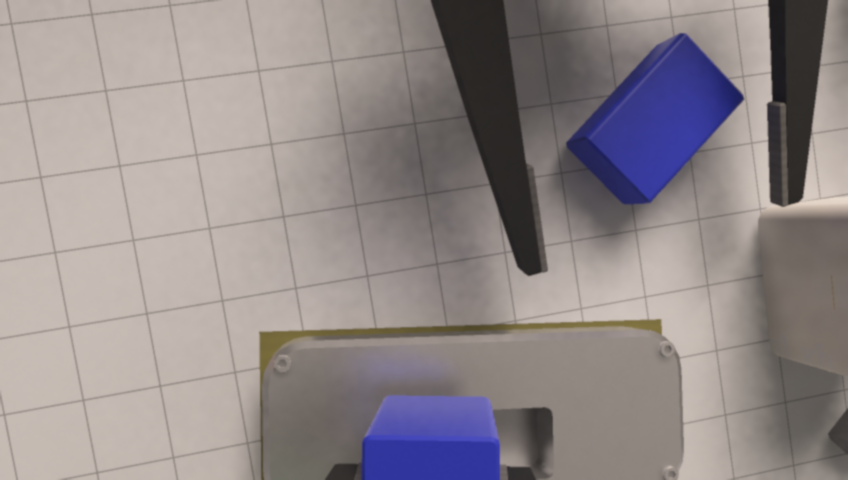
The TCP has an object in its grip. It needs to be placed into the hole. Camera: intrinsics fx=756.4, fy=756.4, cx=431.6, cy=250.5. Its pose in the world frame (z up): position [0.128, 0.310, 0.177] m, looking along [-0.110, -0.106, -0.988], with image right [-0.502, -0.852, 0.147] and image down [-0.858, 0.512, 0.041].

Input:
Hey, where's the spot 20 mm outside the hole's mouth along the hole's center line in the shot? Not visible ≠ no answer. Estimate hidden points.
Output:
(523, 462)
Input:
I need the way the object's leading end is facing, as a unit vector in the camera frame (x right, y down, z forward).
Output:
[0.03, 0.00, 1.00]
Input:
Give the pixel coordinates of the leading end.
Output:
(436, 433)
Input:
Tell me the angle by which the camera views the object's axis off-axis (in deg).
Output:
14 degrees
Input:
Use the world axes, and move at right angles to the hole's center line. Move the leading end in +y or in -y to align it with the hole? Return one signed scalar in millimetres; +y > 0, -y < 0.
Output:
-14.4
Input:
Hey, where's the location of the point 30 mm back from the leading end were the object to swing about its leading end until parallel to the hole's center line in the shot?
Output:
(458, 462)
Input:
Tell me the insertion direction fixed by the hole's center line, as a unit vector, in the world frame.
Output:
[-0.07, 0.04, -1.00]
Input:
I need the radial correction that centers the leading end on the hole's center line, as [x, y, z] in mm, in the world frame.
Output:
[-17.0, -14.4, 0.6]
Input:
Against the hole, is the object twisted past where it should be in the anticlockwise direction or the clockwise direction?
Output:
clockwise
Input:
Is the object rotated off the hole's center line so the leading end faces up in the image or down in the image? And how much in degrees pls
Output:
up, 2 degrees
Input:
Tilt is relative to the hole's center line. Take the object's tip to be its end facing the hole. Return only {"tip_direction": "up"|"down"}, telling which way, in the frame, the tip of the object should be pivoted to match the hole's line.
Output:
{"tip_direction": "down"}
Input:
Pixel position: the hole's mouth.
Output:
(504, 445)
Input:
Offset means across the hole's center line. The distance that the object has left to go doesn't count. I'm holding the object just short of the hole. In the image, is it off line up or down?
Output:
up
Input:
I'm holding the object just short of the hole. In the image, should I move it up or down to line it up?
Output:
down
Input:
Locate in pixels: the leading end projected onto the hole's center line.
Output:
(519, 458)
